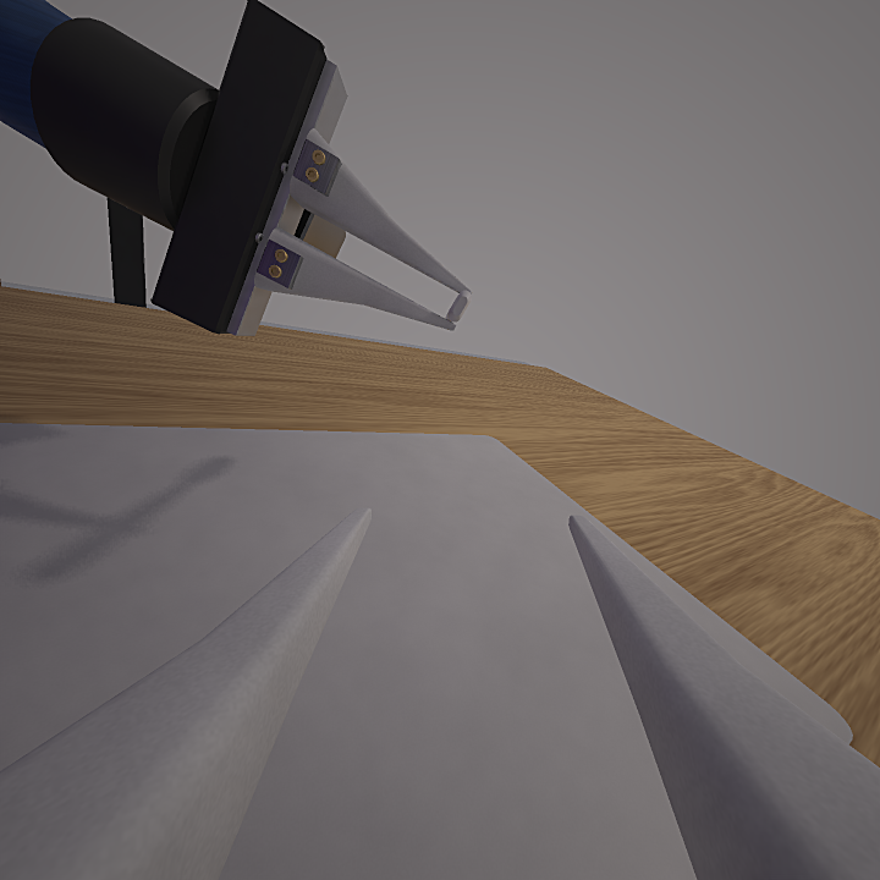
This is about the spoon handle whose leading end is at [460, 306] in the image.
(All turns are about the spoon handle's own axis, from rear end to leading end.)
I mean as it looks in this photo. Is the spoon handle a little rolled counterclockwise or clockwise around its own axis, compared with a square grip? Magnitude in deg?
Clockwise, 4.1 degrees
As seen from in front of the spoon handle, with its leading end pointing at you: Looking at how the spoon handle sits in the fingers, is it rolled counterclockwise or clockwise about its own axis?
Clockwise
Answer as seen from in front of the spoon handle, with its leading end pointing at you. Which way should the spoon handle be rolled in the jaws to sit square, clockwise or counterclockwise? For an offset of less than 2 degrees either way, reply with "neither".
Counterclockwise
